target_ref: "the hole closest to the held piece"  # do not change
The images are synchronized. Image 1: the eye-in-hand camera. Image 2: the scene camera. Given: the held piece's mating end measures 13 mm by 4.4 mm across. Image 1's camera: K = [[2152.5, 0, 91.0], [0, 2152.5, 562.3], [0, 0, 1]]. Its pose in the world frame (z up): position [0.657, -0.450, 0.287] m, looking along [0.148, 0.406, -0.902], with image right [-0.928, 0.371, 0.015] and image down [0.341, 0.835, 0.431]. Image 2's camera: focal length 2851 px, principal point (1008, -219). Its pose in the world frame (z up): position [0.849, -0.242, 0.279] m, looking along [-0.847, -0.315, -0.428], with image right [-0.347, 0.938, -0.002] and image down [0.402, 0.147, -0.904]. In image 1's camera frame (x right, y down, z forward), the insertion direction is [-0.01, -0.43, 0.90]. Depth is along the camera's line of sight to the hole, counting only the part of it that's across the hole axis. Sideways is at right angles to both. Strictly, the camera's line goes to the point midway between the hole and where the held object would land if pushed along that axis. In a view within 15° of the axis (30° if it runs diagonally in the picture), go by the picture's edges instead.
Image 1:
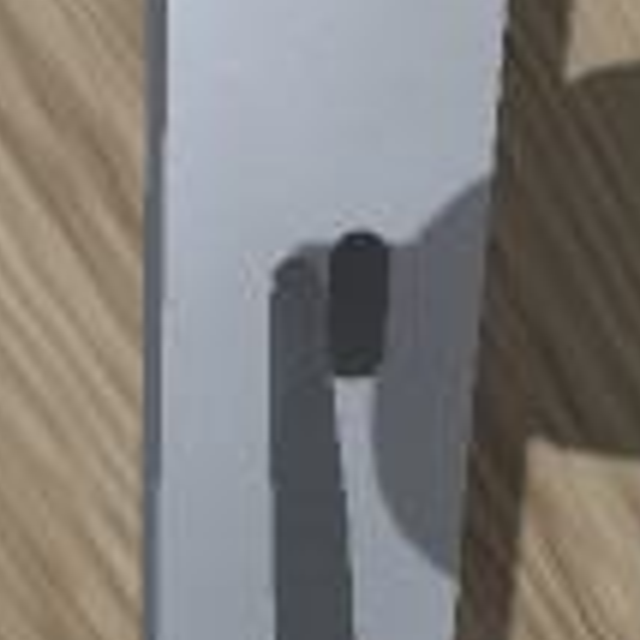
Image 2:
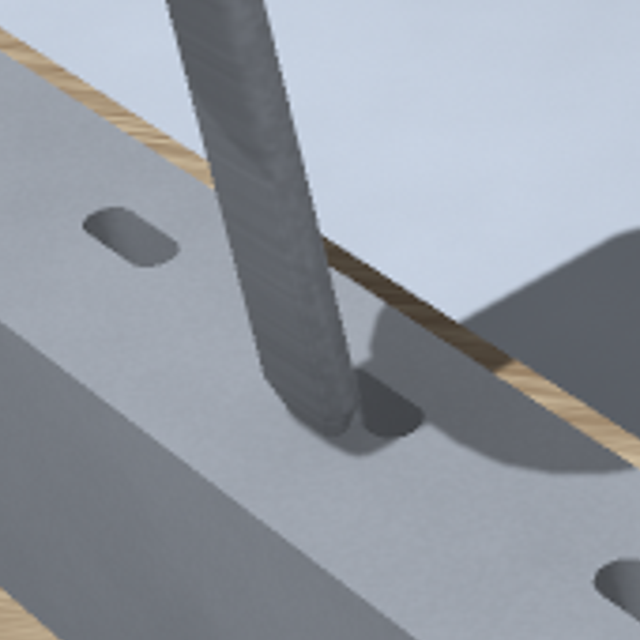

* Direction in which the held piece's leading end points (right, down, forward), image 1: [0.07, -0.39, 0.92]
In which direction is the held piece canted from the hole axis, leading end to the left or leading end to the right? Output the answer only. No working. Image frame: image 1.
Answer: Right
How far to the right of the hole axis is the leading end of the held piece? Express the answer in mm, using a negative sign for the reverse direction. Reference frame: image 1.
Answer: -5.6
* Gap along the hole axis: 1.6 mm
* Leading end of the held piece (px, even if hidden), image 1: (293, 315)
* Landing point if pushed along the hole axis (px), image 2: (321, 431)
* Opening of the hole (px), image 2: (369, 402)
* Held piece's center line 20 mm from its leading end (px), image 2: (277, 252)
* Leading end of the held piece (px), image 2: (319, 418)
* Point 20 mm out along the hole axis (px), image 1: (387, 385)
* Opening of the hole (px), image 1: (357, 306)
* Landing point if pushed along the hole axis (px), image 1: (291, 309)
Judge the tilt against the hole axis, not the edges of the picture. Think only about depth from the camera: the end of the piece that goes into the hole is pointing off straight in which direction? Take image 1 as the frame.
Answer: Away from the camera
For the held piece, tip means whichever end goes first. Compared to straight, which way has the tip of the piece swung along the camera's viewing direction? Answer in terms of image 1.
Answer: Away from the camera
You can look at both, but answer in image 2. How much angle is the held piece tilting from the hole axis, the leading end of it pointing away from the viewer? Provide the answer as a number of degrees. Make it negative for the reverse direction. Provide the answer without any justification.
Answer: 0.5
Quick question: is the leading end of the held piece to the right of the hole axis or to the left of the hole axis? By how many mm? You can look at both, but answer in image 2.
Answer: 4.9 mm left
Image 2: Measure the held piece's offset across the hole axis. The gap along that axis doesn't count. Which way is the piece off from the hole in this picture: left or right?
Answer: left
